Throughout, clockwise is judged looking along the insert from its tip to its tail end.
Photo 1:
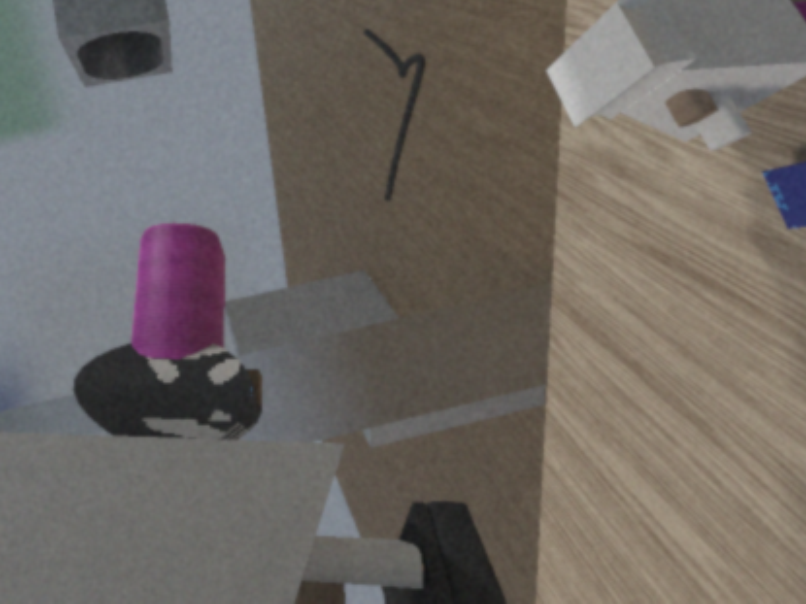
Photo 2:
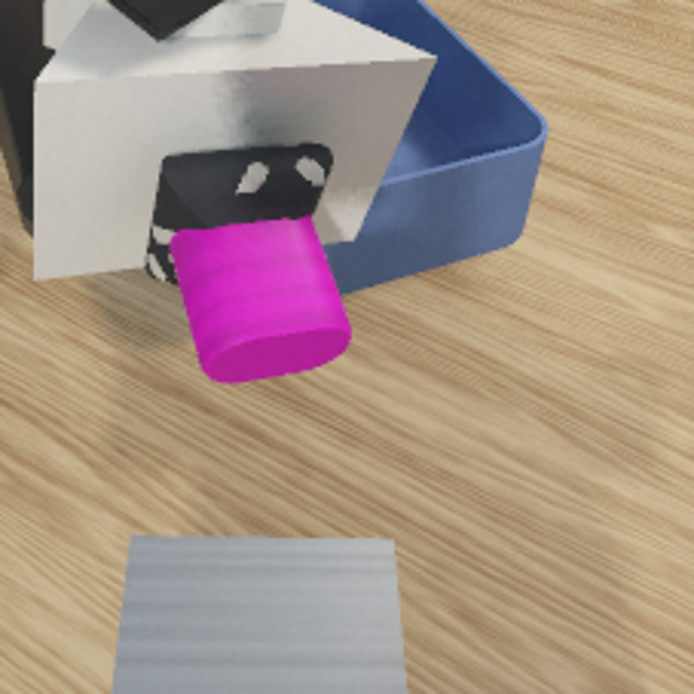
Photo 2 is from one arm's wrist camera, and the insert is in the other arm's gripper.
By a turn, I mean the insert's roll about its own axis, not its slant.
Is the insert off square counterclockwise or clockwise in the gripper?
clockwise
